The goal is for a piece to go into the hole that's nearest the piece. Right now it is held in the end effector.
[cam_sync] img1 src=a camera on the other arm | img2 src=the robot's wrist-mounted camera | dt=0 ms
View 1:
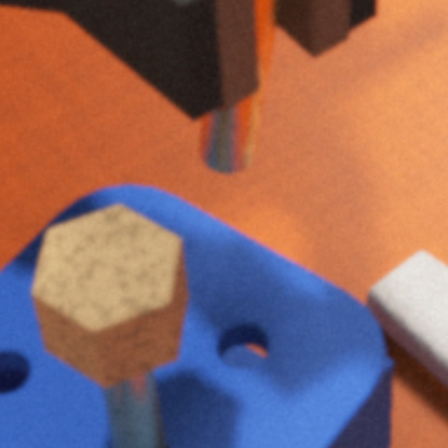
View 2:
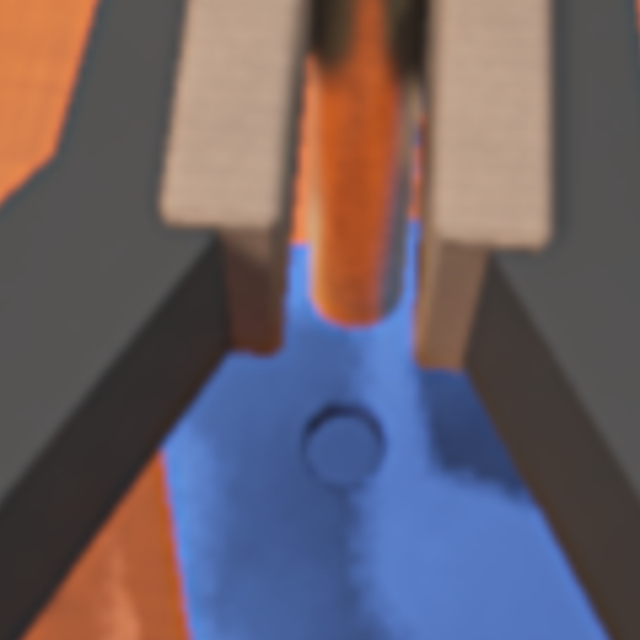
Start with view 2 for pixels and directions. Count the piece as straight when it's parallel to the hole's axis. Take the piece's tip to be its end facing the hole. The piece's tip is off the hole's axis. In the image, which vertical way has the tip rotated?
Down
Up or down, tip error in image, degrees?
Down 12°
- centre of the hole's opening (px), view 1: (242, 345)
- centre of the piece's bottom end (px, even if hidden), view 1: (226, 153)
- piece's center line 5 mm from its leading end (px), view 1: (229, 132)
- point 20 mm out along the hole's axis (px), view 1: (235, 260)
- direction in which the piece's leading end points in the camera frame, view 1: [-0.09, 0.54, 0.84]
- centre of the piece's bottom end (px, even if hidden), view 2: (356, 288)
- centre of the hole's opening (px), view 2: (344, 443)
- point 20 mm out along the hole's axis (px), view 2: (349, 380)
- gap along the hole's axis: 42 mm
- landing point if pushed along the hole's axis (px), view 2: (345, 442)
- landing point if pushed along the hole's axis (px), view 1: (242, 345)
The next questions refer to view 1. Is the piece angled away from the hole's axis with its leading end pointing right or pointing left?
left
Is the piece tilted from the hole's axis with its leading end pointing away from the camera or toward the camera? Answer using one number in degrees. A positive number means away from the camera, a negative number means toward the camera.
10
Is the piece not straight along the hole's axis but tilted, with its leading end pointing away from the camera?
yes
